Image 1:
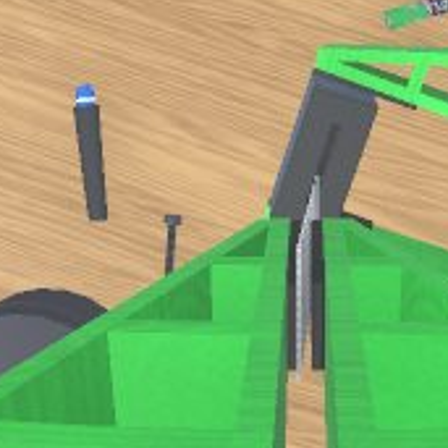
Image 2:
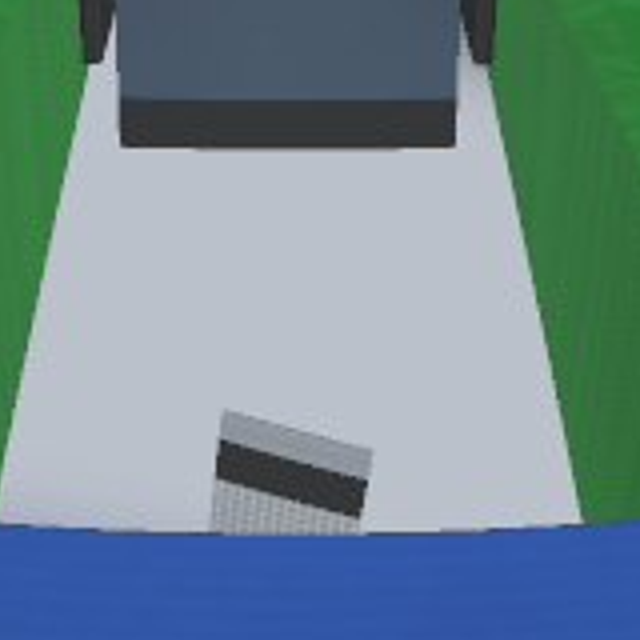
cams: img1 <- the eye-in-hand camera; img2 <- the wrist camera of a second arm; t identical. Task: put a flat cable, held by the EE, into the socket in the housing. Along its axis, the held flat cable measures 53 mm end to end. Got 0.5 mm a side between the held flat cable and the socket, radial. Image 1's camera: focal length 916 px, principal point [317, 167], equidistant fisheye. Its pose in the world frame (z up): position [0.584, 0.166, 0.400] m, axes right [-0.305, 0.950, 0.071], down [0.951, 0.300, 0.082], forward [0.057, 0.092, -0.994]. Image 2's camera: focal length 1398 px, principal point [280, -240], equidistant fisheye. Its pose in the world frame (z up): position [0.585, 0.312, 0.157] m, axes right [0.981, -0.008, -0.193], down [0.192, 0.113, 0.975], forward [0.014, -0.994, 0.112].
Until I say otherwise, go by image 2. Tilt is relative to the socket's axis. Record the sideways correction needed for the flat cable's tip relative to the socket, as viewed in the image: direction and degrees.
Left, 6°

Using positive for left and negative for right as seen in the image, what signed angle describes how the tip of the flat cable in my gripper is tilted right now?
-6°

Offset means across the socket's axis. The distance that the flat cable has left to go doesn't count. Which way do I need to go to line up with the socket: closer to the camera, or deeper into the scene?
Closer to the camera.

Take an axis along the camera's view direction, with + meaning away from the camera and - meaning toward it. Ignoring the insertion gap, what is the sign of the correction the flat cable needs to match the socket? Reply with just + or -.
-

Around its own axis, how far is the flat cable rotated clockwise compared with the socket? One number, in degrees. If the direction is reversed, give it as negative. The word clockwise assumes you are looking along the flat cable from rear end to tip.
-18

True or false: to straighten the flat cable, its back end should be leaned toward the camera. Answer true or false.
true
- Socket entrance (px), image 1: [323, 165]
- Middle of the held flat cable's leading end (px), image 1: [316, 223]
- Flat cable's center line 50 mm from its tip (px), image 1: [300, 307]
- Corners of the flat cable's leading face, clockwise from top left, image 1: [315, 176], [318, 176], [317, 269], [314, 269]
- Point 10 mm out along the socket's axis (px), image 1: [323, 178]
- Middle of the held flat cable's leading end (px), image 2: [296, 431]
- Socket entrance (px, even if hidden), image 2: [287, 123]
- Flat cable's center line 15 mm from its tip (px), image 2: [282, 529]
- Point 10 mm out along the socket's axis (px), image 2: [287, 215]
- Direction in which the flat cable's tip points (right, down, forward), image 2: [0.10, -0.98, -0.20]
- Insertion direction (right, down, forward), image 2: [0.00, -0.99, -0.11]
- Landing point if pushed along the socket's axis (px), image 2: [298, 117]
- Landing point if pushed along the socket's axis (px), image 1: [314, 167]

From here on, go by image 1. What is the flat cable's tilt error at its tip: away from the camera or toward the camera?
The tip is off by 7° away from the camera.
